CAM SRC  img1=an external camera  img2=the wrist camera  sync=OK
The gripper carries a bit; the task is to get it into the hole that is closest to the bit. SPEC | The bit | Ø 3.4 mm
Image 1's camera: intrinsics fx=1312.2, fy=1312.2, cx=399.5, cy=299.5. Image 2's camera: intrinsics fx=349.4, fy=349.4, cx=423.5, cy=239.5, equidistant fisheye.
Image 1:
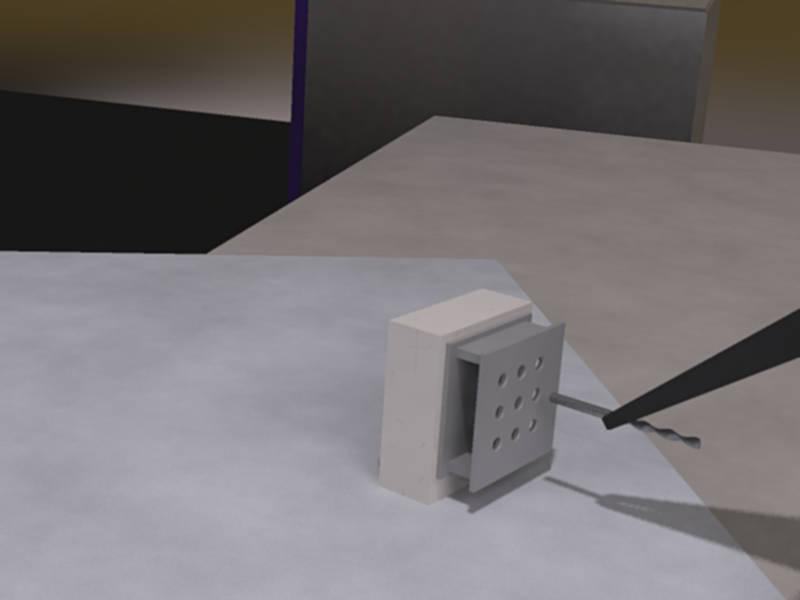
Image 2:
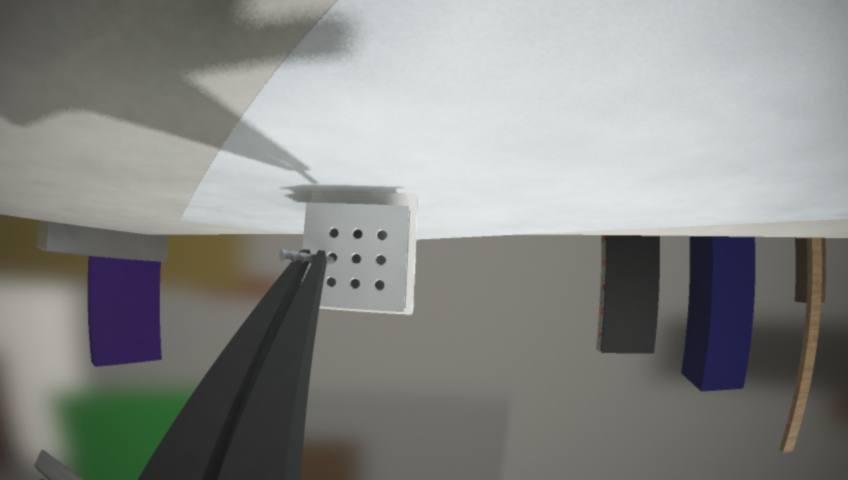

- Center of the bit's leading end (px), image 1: (551, 396)
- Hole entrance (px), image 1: (536, 395)
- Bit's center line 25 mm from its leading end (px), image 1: (621, 418)
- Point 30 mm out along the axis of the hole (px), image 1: (619, 421)
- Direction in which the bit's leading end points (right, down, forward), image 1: [-0.79, -0.23, 0.57]
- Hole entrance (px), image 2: (331, 257)
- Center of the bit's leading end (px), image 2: (330, 260)
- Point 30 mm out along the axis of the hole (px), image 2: (309, 254)
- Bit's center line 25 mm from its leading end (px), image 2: (311, 258)
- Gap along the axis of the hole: 6.1 mm
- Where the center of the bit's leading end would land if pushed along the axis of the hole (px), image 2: (334, 260)
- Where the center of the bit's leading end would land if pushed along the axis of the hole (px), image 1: (535, 391)

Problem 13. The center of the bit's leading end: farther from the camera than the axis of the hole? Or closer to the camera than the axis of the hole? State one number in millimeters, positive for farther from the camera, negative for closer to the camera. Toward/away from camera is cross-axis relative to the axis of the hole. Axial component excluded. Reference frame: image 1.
-1.7

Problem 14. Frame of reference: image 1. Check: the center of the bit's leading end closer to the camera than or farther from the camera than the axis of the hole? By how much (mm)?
1.7 mm closer

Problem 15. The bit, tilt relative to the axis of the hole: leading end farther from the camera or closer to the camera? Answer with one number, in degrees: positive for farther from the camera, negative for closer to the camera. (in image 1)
0

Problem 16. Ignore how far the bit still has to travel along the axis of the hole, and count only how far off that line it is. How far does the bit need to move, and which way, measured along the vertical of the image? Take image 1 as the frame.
0.9 mm toward the bottom

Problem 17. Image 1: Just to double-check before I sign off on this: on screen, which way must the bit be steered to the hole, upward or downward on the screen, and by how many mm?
Downward, 0.9 mm
